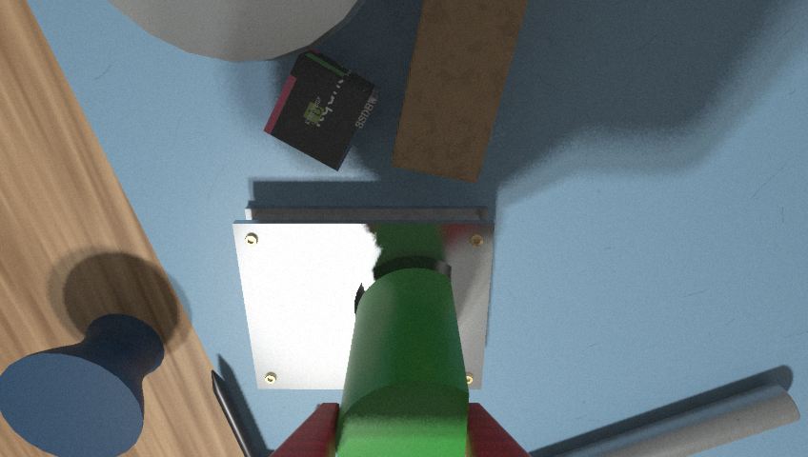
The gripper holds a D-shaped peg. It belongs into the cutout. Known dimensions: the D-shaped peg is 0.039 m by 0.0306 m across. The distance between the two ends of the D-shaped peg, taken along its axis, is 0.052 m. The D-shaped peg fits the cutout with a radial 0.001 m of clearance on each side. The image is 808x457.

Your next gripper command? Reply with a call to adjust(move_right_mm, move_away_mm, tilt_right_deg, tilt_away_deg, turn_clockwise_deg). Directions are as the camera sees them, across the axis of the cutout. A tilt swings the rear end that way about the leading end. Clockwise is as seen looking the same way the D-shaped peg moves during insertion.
adjust(-0.1, -0.6, 0, 0, 0)
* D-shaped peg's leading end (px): (414, 319)
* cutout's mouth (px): (414, 309)
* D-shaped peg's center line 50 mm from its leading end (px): (418, 440)
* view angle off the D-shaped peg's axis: 34°
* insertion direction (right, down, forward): [0.00, -0.40, 0.92]
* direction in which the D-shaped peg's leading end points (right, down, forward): [0.01, -0.40, 0.92]
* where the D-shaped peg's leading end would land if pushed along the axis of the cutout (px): (414, 310)
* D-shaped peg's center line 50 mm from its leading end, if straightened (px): (418, 440)
